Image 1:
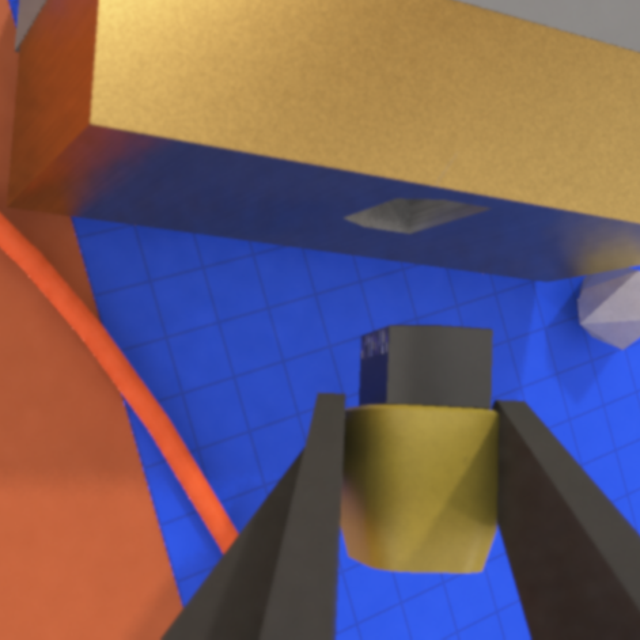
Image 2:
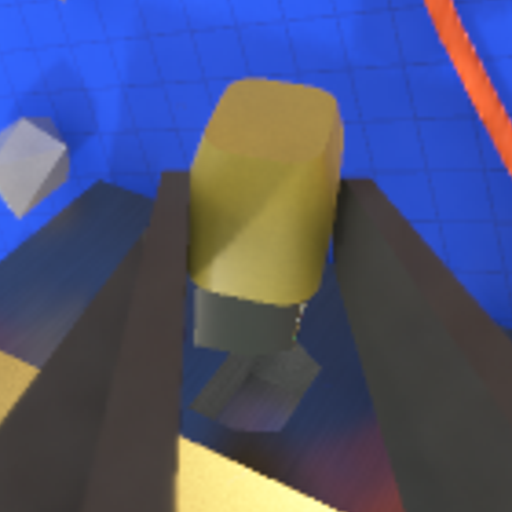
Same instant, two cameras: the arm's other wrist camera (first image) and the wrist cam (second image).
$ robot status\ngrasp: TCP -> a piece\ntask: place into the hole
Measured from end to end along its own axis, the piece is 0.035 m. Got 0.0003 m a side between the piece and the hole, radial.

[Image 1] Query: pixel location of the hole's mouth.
[409, 215]

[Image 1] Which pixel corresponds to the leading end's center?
[420, 332]

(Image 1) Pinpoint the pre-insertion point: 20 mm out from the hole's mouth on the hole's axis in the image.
[405, 337]

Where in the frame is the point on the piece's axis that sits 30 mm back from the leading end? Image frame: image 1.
[413, 526]

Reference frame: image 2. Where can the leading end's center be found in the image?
[256, 306]

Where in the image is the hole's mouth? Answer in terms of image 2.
[260, 381]

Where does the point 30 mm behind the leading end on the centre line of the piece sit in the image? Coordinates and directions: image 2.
[270, 149]

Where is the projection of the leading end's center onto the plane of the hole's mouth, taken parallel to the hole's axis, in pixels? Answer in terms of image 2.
[249, 395]

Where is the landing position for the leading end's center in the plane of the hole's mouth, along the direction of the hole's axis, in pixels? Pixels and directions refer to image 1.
[423, 211]

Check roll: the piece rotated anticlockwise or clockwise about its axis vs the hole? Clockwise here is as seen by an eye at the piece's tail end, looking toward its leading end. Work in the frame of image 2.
Anticlockwise

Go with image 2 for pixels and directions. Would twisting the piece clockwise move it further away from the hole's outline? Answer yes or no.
No

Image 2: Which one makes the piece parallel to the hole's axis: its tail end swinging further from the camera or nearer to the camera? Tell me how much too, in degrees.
0 degrees

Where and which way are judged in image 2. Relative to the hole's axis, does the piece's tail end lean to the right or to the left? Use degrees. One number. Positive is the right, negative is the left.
0

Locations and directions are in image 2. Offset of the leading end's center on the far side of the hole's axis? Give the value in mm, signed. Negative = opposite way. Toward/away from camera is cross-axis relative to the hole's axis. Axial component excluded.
-3.7
